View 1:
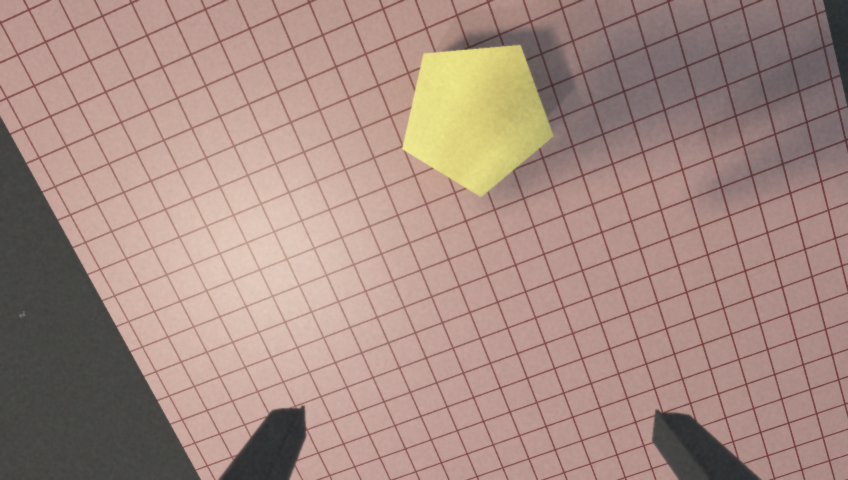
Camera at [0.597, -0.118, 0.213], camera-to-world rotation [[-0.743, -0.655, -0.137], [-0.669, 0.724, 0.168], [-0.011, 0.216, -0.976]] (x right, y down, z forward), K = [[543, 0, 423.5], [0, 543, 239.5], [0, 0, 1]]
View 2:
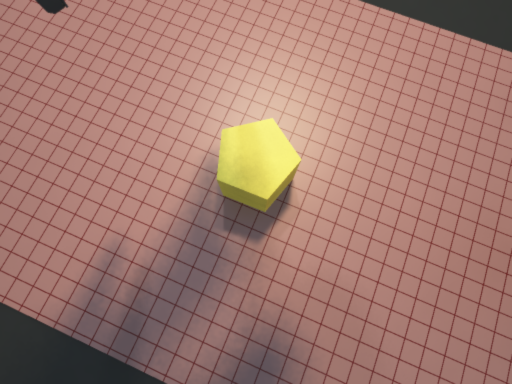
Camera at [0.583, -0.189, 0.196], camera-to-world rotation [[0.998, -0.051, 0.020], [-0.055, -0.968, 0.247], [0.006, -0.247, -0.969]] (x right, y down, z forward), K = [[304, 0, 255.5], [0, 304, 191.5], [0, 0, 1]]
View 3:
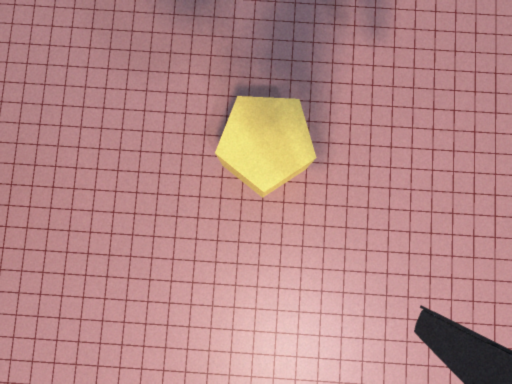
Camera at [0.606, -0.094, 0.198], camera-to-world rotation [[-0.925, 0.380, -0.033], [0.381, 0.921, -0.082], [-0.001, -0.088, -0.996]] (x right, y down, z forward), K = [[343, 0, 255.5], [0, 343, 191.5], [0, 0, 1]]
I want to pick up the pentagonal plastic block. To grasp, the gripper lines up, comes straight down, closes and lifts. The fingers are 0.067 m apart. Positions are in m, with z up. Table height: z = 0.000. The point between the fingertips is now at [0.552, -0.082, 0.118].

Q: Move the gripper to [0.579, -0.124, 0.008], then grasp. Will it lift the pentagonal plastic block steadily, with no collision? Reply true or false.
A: true

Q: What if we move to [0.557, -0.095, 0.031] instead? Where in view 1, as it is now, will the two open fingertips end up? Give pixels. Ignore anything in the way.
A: [376, 250] and [571, 251]

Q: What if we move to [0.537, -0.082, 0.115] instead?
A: [365, 458] and [698, 462]

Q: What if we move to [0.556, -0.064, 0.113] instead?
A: [243, 454] and [567, 458]

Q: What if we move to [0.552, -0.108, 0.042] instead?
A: [408, 240] and [616, 242]
